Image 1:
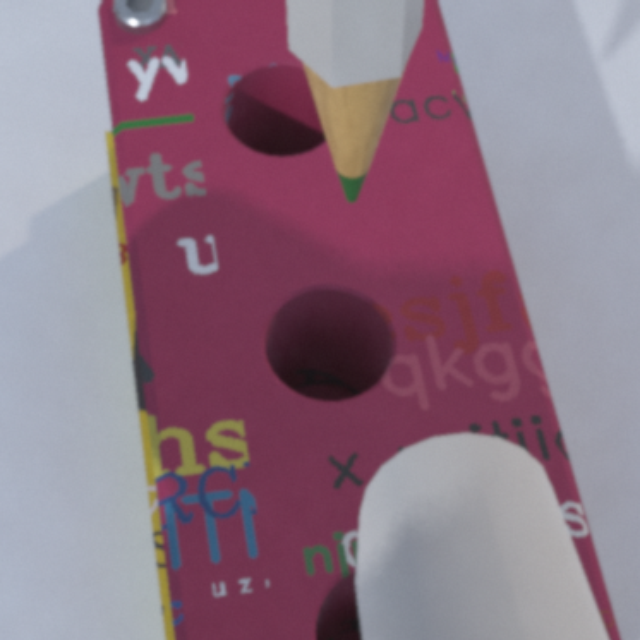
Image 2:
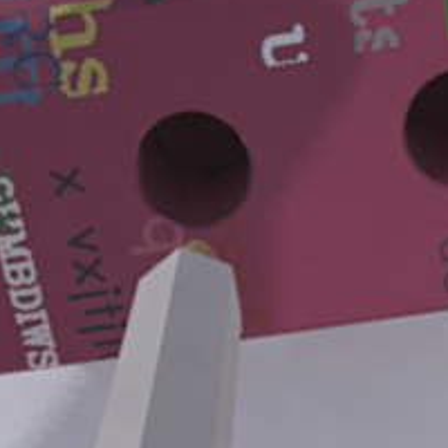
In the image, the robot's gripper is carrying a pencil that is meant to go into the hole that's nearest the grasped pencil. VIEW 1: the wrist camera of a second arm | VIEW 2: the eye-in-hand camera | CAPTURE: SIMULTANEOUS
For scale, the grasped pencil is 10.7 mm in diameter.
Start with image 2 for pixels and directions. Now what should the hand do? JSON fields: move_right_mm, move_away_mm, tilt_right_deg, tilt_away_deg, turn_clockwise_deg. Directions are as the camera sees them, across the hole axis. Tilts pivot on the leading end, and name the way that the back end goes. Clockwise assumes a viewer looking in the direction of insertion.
{"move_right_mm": -2.5, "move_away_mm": 0.0, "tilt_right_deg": 0, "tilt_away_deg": 4, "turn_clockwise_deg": 0}
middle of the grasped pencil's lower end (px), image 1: (351, 198)
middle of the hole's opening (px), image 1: (328, 342)
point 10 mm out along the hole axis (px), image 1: (335, 296)
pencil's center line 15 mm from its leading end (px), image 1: (354, 90)
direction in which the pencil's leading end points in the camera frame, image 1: [0.07, 0.46, 0.89]
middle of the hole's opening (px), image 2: (192, 170)
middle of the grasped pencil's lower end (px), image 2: (200, 242)
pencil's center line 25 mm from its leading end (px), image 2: (188, 311)
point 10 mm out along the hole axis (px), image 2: (187, 196)
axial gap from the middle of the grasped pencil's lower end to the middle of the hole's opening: 24.0 mm
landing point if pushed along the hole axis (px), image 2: (212, 175)
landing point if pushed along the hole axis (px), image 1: (333, 323)
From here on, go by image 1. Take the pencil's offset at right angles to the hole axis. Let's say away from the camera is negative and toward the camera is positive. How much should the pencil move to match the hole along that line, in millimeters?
+2.5 mm
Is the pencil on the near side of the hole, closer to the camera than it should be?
No
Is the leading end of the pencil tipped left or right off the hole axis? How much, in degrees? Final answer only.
4° right
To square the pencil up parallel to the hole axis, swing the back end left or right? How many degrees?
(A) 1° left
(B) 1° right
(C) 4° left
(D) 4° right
D
